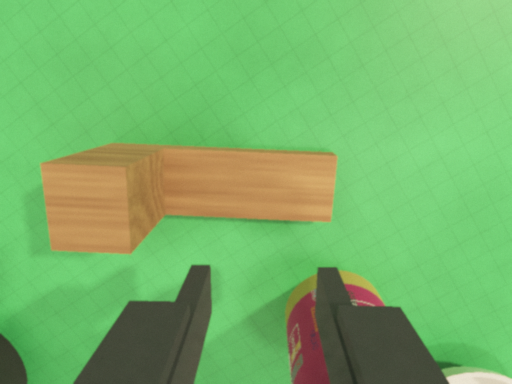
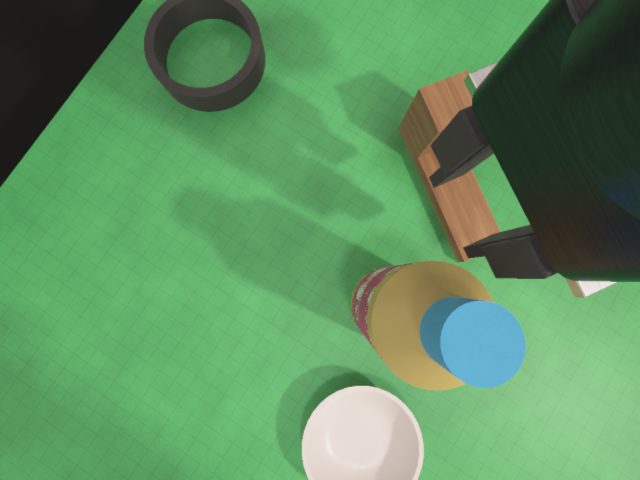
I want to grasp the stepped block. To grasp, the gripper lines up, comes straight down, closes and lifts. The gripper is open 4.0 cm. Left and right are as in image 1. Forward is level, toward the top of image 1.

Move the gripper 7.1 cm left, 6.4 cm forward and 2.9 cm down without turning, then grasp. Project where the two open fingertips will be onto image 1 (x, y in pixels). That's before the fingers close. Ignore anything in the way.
[51, 114] and [144, 115]

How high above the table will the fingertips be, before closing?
3.7 cm

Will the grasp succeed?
No

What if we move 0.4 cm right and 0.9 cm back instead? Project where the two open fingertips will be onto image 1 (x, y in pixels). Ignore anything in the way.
[222, 307] and [323, 309]

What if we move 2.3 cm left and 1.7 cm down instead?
[166, 265] and [257, 267]
